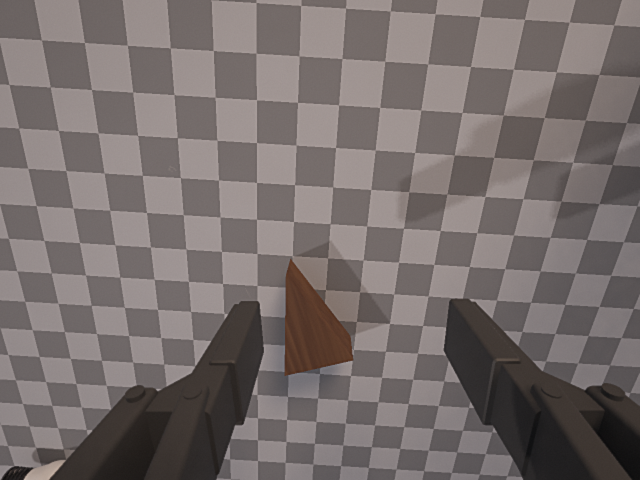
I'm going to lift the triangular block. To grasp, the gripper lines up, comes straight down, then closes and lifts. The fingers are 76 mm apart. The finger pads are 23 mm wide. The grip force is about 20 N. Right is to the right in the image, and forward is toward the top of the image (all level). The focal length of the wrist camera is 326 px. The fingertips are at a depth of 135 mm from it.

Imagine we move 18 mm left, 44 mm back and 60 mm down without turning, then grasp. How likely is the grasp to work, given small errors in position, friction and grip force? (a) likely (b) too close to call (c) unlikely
a

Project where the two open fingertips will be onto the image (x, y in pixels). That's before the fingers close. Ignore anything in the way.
(255, 332) and (376, 331)

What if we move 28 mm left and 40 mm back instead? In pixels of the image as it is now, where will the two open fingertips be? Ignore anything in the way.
(206, 401) and (373, 401)

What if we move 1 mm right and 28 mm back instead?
(269, 382) and (441, 381)

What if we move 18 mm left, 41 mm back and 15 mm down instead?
(237, 380) and (389, 379)
